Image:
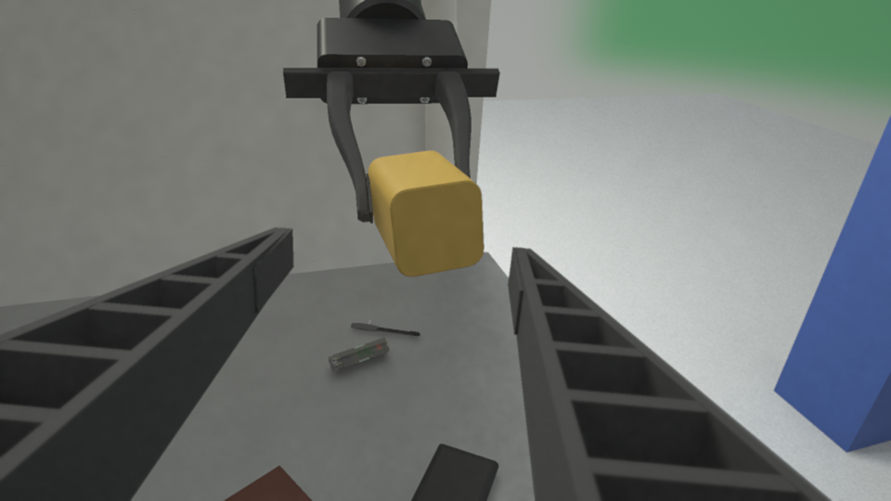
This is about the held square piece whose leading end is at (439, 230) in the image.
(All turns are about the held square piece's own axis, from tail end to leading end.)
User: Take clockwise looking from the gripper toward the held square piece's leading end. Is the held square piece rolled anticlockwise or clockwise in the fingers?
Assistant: Clockwise
